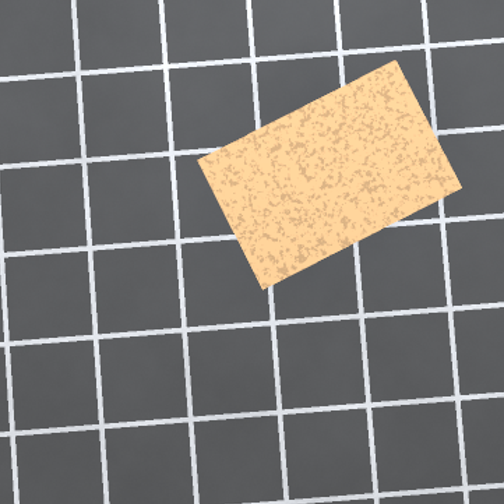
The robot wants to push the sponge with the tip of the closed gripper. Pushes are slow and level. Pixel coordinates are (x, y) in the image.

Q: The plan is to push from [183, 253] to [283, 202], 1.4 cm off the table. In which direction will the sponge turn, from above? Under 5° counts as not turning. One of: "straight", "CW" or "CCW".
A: straight
